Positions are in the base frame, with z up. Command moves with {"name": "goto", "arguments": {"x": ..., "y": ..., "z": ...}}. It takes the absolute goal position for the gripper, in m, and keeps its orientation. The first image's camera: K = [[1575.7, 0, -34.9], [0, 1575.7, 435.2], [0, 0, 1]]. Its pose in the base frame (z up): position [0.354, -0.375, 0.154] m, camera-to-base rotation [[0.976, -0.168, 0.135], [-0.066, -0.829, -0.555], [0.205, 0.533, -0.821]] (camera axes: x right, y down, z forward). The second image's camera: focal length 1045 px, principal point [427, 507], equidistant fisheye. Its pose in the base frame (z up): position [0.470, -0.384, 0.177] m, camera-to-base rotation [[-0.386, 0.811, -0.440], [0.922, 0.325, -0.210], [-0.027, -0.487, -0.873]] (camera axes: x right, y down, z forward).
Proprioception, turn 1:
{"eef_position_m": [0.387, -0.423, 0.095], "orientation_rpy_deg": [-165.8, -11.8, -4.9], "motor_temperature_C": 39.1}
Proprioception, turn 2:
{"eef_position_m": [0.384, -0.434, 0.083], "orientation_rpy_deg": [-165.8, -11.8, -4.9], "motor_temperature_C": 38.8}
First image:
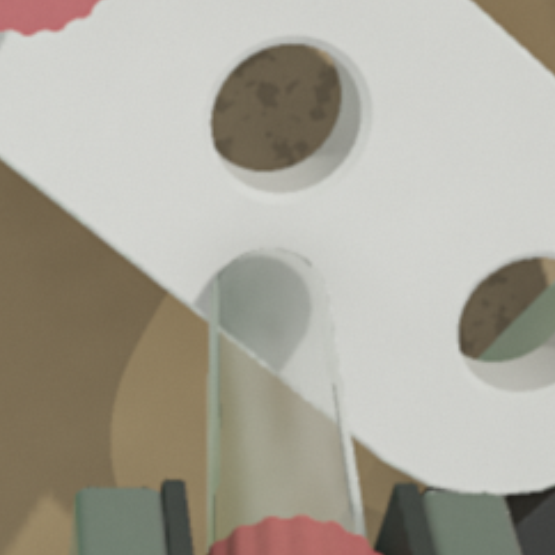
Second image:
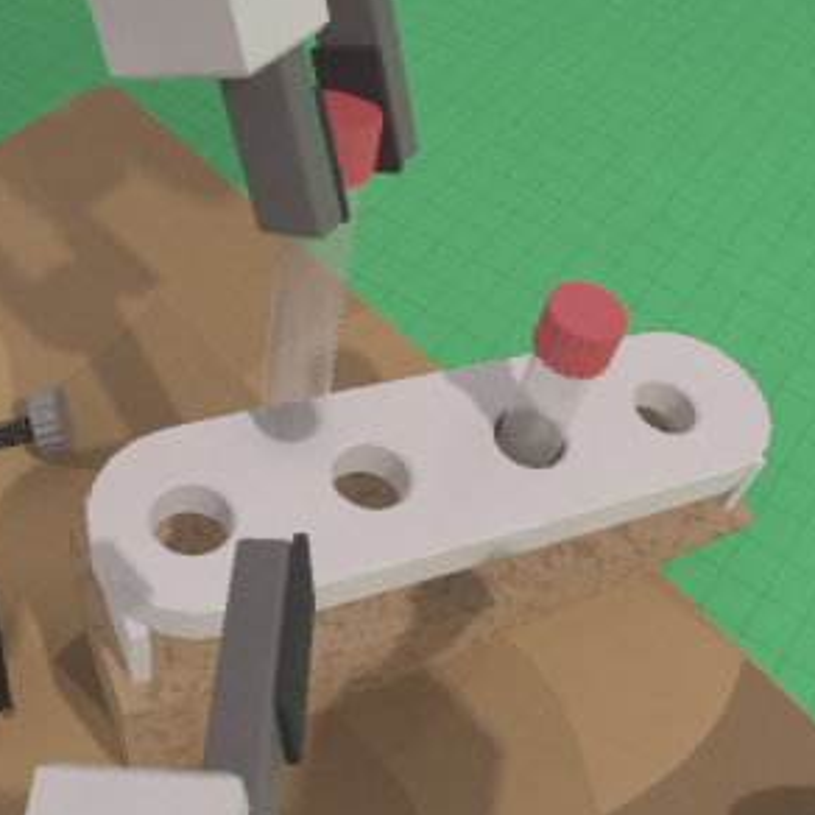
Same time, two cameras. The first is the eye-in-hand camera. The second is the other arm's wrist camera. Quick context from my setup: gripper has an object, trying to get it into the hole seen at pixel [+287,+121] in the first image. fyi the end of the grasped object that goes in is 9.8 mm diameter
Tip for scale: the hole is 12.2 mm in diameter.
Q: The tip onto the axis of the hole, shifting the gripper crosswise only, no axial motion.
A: {"name": "goto", "arguments": {"x": 0.386, "y": -0.420, "z": 0.081}}
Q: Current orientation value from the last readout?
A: [-165.8, -11.8, -4.9]
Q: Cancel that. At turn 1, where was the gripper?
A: [0.387, -0.423, 0.095]
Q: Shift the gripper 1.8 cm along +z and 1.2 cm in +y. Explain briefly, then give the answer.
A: Now at [0.384, -0.434, 0.083]
Move by [0.000, 0.012, 0.018]
x: 0.384 + 0.000 = 0.384
y: -0.434 + 0.012 = -0.422
z: 0.083 + 0.018 = 0.101
Final answer: {"name": "goto", "arguments": {"x": 0.384, "y": -0.422, "z": 0.101}}
